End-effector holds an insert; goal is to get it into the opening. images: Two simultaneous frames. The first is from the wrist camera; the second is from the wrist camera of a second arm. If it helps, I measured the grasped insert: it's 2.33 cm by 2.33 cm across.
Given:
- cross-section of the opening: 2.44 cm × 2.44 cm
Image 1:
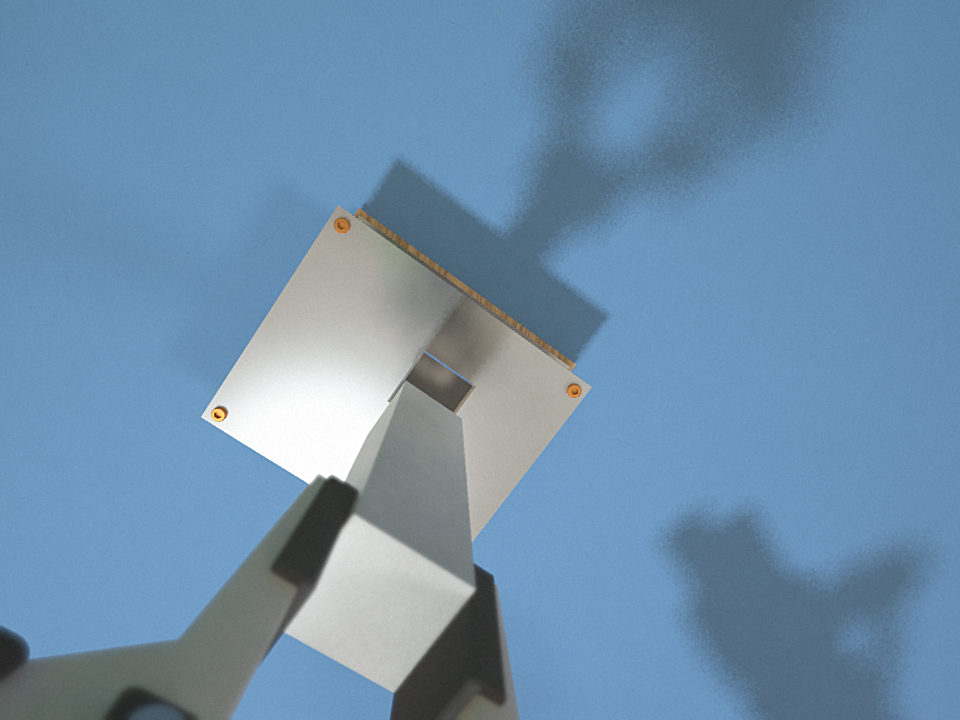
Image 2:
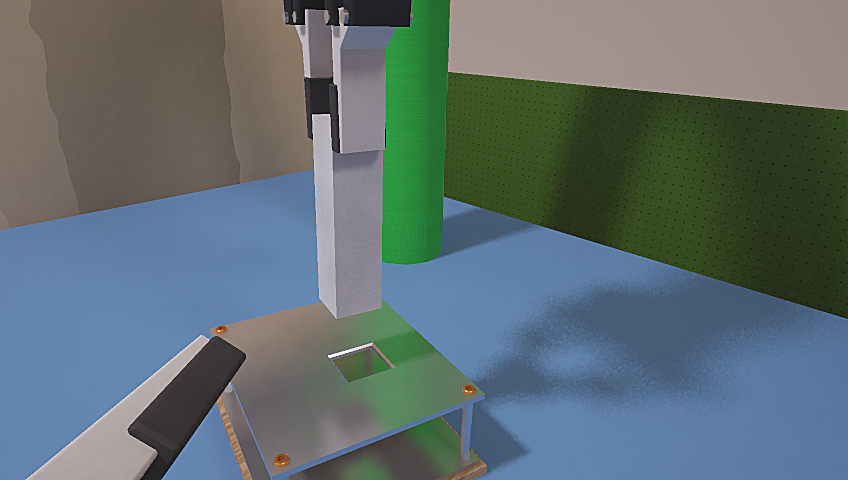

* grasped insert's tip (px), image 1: [414, 426]
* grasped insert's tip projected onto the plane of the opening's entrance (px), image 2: [351, 361]
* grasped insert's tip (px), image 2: [349, 303]
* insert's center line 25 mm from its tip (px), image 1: [408, 453]
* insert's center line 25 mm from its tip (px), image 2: [349, 256]
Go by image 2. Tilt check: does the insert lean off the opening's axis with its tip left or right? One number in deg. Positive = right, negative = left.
-1
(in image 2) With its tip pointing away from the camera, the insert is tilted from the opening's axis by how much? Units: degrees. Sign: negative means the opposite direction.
0
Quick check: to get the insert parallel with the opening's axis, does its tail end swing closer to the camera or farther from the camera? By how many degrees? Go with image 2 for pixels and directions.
0 deg
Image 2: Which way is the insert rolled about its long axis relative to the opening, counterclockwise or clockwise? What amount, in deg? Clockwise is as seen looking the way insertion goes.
0 deg
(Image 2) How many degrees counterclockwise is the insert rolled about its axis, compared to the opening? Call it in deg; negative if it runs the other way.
0
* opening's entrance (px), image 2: [360, 361]
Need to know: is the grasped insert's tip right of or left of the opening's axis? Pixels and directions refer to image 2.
left
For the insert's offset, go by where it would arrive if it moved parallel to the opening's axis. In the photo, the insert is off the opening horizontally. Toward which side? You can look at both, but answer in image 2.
The left side
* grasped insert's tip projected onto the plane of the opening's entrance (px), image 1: [422, 399]
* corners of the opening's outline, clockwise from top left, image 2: [330, 356], [371, 343], [392, 366], [348, 381]
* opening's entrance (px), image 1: [431, 393]
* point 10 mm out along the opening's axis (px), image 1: [430, 400]
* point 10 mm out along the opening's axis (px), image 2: [360, 345]
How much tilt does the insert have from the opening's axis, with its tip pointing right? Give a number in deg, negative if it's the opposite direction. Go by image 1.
-1
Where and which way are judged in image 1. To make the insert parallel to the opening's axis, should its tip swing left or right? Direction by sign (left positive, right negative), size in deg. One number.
-1
